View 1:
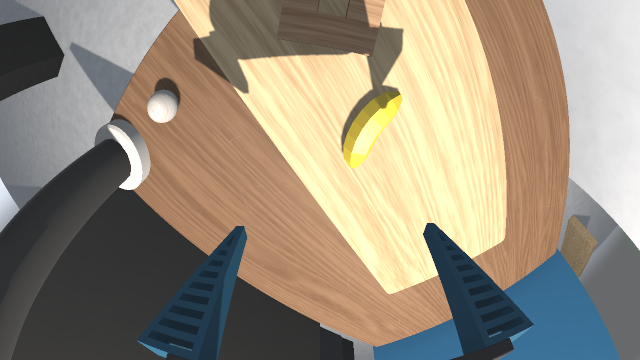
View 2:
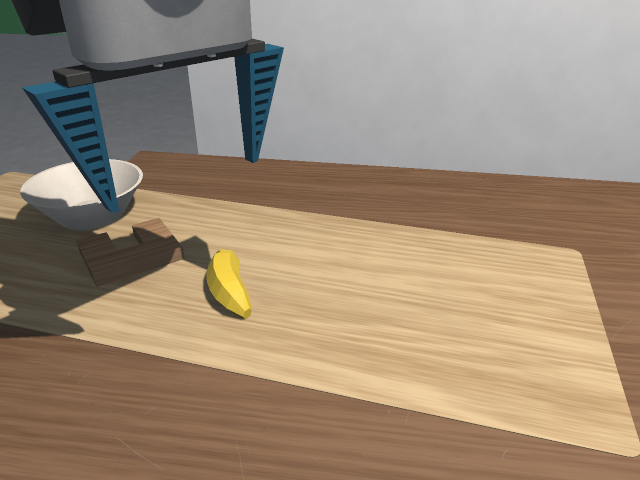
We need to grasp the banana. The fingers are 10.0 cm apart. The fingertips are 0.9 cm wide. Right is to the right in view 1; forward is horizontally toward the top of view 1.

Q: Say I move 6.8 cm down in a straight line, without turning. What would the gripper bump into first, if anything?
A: Nothing
